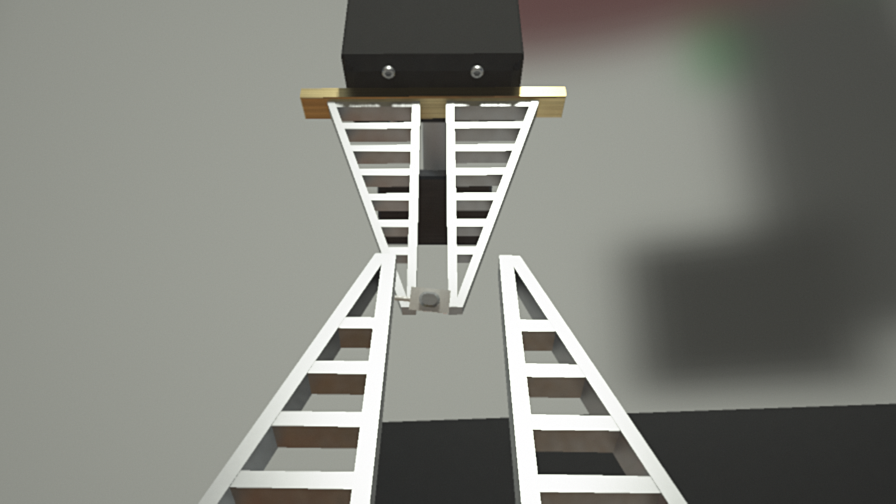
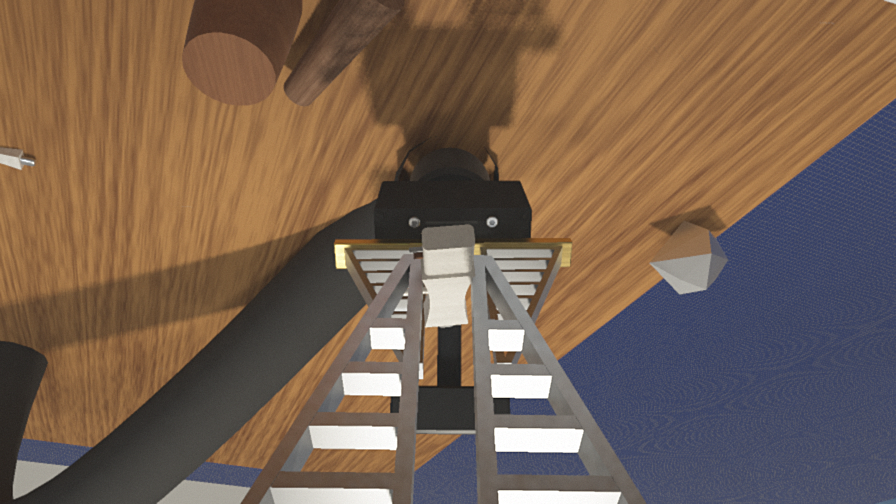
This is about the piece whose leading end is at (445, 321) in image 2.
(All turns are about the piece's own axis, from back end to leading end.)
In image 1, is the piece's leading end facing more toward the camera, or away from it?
toward

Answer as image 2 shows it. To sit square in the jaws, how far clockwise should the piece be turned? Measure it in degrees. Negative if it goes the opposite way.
6
